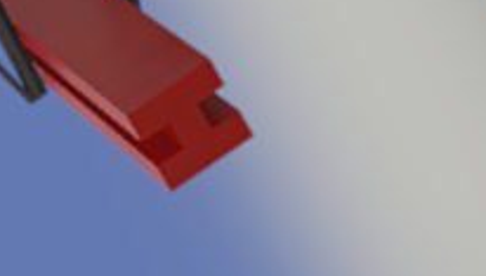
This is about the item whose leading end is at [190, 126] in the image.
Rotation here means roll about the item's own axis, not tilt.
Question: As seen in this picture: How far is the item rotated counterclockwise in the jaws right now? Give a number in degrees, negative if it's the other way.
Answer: 2.9
